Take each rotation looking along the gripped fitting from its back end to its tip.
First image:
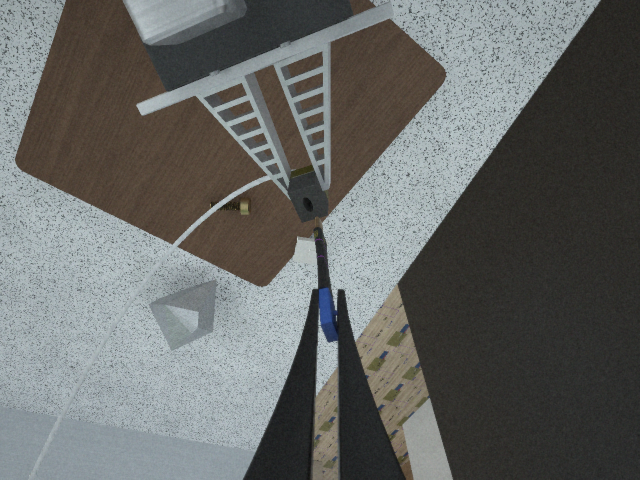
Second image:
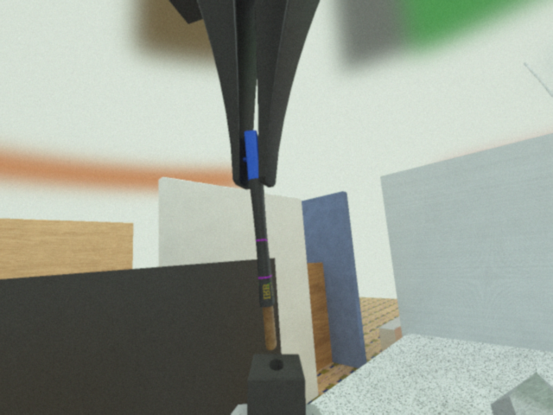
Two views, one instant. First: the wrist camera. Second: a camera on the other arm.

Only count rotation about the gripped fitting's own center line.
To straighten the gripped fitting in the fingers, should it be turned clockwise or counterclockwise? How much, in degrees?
16° clockwise
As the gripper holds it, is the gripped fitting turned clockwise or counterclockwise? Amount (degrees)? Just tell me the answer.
16° counterclockwise
